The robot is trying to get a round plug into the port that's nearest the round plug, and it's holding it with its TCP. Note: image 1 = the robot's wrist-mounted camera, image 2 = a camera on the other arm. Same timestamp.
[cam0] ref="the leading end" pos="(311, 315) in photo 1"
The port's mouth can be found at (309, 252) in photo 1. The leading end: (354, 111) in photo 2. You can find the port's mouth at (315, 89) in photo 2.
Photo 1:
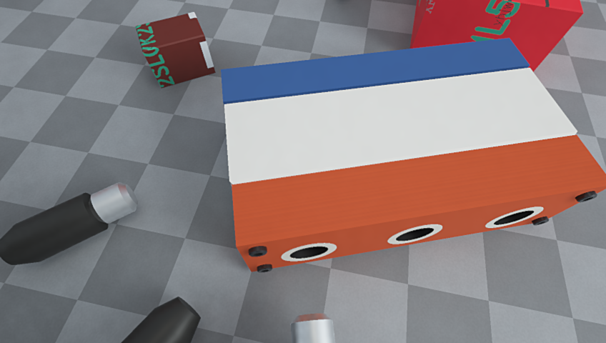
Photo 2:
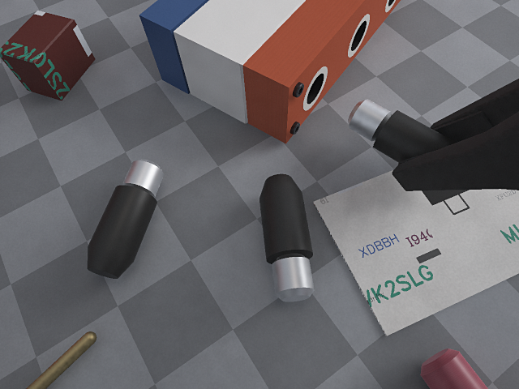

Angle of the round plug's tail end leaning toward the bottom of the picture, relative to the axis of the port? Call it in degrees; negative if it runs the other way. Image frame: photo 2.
3.8
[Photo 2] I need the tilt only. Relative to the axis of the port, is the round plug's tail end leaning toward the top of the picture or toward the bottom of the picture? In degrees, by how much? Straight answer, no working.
Down, 3.8°
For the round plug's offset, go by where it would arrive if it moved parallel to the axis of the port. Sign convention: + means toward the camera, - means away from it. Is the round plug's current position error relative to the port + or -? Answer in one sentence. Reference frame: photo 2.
The error is +.
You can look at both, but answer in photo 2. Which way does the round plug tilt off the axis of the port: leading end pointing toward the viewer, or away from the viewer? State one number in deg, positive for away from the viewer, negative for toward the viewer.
3.3
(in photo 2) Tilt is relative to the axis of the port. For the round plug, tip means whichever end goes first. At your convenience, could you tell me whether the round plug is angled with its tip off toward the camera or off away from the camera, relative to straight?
Away
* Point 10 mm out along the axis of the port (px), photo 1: (314, 282)
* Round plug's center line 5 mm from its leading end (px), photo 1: (312, 333)
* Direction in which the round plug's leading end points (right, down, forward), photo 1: [-0.08, -0.87, 0.48]
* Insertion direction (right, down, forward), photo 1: [-0.17, -0.86, 0.48]
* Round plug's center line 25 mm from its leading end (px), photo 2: (411, 144)
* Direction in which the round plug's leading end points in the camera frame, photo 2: [-0.77, -0.56, 0.32]
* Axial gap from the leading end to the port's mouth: 20 mm
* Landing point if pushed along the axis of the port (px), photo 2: (311, 91)
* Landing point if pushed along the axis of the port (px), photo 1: (300, 252)
